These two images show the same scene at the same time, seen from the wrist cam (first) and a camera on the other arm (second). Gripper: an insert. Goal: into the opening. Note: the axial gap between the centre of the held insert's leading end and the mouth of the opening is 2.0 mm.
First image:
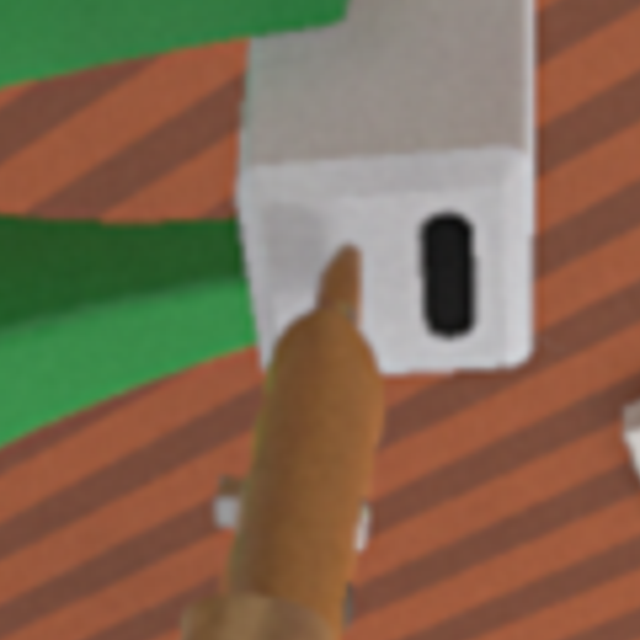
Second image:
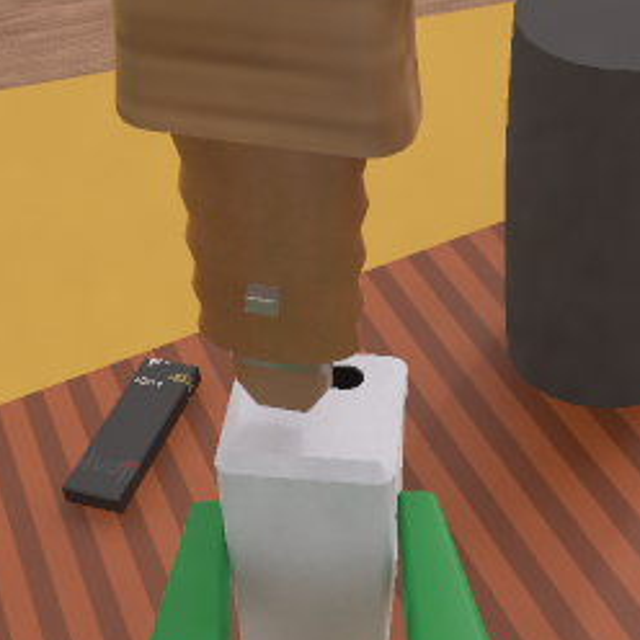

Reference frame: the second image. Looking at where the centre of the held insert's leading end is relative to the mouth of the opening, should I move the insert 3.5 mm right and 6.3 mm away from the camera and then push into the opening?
Not yet. Swing the insert's rear end 6.6 degrees away from the camera, pivoting on its tip. Turn it 5.6 degrees counterclockwise, as seen from its rear end. Then make that move, and push it straight in.
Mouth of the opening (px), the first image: [448, 277]
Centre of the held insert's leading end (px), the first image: [348, 279]
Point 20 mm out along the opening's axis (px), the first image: [441, 492]
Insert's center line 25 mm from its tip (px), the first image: [291, 563]
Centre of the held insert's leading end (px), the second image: [283, 402]
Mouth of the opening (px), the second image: [313, 375]
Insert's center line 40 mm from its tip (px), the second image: [265, 74]
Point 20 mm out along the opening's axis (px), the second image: [307, 226]
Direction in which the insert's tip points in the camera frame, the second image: [0.05, 0.48, 0.87]
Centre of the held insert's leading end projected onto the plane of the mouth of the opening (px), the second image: [284, 415]
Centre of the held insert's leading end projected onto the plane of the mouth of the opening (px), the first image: [350, 258]
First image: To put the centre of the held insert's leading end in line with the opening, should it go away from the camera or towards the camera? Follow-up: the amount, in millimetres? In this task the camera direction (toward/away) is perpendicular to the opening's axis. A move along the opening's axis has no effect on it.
Away, 1.7 mm
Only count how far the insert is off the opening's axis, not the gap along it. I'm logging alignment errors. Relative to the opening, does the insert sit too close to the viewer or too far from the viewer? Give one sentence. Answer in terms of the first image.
It sits too close to the viewer.
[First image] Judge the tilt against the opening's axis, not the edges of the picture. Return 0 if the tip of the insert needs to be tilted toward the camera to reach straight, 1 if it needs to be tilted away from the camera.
1
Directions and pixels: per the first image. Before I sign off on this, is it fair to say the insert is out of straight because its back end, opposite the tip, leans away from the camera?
Yes
